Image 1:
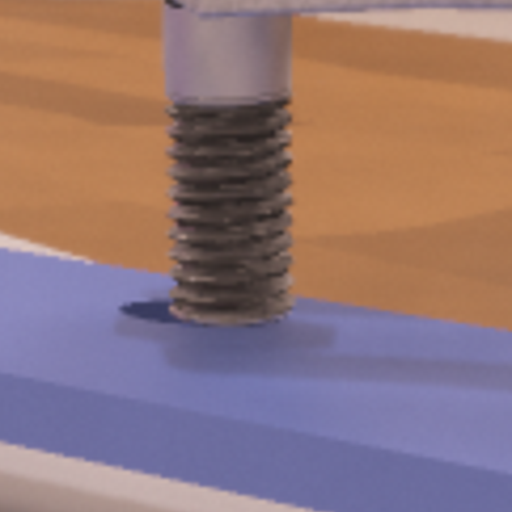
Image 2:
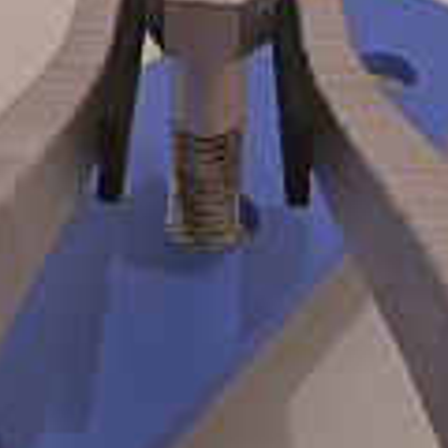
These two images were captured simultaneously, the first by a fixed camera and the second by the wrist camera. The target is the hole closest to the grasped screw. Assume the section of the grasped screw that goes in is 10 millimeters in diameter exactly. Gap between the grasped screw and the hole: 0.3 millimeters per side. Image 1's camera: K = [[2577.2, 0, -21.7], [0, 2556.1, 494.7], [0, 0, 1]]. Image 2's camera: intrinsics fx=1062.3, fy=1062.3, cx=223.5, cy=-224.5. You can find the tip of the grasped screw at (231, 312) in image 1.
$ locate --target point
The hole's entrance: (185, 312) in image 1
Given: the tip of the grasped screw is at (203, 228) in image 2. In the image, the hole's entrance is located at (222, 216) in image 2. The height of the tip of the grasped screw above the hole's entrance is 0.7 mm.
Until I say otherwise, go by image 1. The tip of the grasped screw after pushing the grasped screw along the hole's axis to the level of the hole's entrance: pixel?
(231, 321)
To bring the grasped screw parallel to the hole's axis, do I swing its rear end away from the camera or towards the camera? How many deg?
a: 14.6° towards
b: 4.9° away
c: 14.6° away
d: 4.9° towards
b
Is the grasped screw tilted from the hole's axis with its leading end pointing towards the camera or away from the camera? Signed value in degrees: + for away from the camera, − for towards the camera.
4.9
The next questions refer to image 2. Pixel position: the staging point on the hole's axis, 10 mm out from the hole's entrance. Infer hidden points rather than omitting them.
(230, 158)
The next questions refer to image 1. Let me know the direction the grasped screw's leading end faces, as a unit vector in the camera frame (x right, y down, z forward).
[0.05, 0.95, 0.32]
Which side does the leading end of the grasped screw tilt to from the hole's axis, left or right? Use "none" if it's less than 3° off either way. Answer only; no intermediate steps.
Right
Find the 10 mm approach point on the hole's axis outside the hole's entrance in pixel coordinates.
(194, 188)
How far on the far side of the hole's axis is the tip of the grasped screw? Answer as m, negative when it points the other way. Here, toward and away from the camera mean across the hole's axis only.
-0.0025
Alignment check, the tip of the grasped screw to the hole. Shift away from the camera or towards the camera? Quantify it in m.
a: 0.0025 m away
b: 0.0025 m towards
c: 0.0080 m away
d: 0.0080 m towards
a
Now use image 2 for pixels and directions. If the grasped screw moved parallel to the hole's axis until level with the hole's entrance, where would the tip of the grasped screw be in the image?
(202, 232)
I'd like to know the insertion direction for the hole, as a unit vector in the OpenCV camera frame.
[-0.11, 0.93, 0.34]
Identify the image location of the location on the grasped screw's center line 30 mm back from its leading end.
(209, 28)
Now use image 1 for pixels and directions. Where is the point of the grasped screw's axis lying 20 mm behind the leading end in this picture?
(227, 58)
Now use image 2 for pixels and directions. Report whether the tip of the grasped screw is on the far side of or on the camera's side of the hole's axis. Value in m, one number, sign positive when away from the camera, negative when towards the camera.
-0.0036
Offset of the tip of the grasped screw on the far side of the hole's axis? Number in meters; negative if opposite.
-0.0036
